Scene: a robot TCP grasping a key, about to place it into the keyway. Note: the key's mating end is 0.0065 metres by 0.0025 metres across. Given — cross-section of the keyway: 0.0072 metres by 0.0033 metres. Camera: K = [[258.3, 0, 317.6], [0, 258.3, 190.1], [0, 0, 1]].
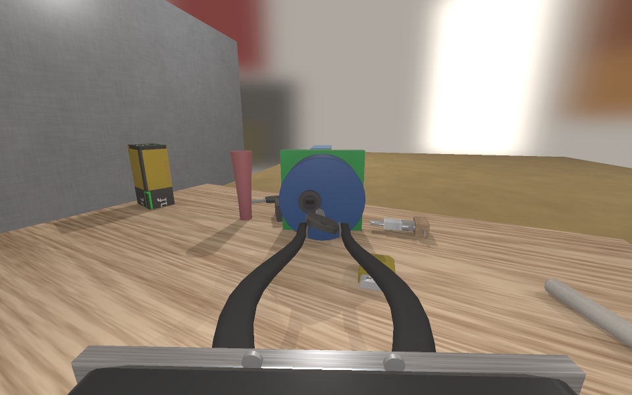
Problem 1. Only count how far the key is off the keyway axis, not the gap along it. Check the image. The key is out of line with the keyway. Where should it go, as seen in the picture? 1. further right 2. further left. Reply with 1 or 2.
2
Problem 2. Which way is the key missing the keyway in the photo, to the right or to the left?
It's missing it to the right.
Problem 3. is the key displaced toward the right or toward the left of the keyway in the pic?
toward the right
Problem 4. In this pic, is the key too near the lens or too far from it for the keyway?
Too far
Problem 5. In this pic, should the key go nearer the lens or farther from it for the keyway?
Nearer
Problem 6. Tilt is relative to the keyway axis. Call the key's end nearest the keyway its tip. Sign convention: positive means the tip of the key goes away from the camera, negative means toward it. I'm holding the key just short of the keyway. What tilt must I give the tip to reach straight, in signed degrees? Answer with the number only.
-3
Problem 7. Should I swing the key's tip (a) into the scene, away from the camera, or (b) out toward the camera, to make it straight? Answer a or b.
b
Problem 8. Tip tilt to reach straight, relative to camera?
3° toward the camera.
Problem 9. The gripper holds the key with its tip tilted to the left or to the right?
The tip is tilted to the left.
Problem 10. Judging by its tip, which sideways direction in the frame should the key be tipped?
Right
